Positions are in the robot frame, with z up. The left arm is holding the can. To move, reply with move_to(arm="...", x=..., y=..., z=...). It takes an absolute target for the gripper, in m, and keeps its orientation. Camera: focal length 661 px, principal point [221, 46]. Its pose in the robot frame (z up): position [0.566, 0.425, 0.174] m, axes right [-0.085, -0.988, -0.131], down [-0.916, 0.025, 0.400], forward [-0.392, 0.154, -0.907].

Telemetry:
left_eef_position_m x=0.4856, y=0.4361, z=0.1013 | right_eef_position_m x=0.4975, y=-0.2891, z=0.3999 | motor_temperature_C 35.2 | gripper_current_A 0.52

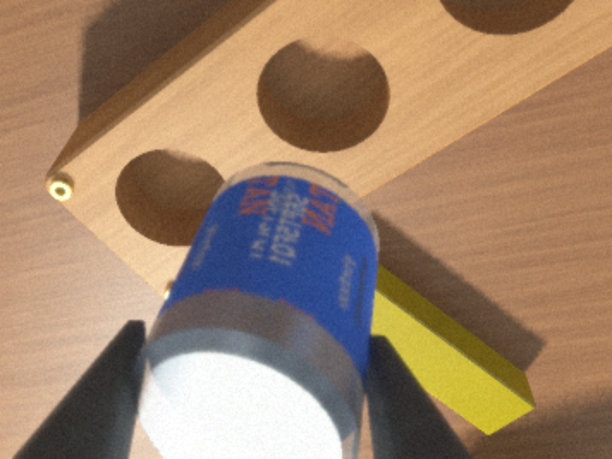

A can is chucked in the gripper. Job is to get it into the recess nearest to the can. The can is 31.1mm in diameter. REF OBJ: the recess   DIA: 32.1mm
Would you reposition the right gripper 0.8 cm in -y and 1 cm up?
move_to(arm="right", x=0.4975, y=-0.2971, z=0.4099)

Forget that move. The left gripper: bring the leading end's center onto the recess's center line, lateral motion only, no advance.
move_to(arm="left", x=0.4890, y=0.4304, z=0.1013)
